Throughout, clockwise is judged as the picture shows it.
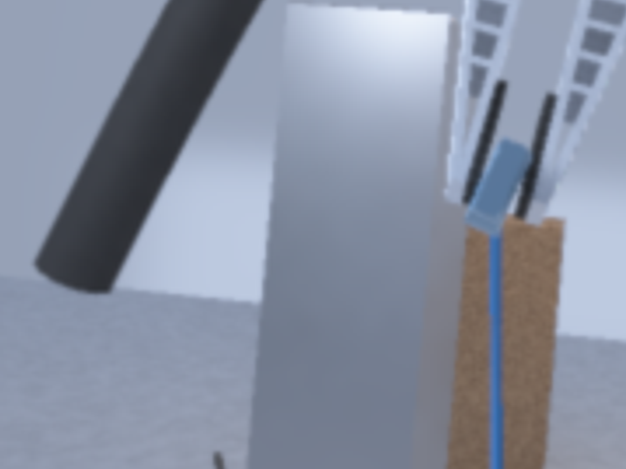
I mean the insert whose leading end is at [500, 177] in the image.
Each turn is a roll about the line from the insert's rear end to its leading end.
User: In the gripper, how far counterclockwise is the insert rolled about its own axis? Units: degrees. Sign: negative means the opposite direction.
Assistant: -9
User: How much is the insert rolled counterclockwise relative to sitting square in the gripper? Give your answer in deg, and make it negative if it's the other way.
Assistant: -9
